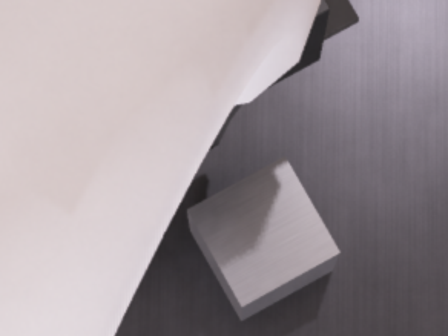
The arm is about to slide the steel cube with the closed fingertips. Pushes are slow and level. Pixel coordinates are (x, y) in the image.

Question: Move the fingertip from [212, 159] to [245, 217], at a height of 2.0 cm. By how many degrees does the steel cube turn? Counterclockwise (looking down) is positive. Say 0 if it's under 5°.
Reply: 0
